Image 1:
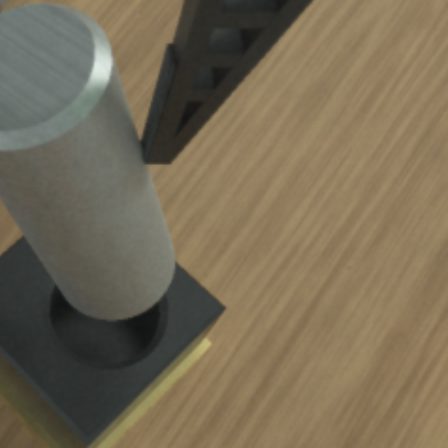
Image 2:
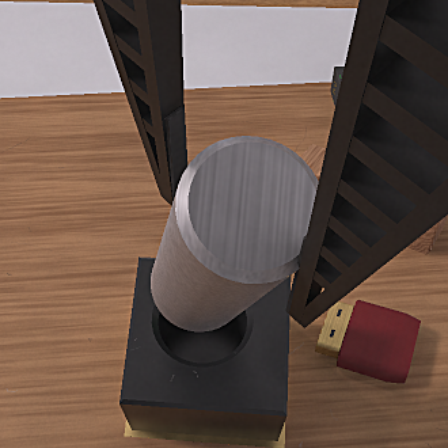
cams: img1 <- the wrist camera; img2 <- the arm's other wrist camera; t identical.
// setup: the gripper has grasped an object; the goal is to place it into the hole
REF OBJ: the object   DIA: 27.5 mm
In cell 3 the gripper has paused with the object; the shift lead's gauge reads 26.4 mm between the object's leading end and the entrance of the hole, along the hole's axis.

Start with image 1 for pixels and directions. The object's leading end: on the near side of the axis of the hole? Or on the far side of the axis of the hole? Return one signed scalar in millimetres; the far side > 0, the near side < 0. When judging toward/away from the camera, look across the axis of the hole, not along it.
+1
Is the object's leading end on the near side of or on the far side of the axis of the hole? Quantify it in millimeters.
1 mm to the far side
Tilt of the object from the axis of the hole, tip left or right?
right
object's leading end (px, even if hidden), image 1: x=116, y=266
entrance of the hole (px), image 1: x=105, y=307
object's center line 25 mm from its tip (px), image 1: x=92, y=217
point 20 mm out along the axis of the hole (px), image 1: x=113, y=280
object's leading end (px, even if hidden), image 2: x=198, y=284
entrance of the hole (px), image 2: x=202, y=318
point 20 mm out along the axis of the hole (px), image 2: x=201, y=292
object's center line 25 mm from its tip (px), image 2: x=211, y=266
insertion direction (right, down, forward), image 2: [0.03, 0.41, 0.91]
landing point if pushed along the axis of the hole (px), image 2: x=200, y=320
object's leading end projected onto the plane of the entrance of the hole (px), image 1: x=104, y=303
